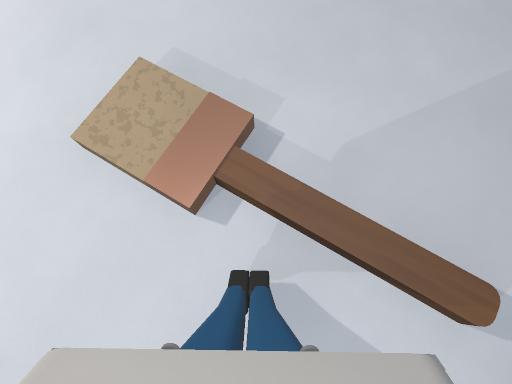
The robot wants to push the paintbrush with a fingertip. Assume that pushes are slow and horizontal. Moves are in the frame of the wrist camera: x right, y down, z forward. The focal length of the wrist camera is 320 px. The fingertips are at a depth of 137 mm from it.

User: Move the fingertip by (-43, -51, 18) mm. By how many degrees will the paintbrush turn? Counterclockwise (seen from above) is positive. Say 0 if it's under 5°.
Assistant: -13
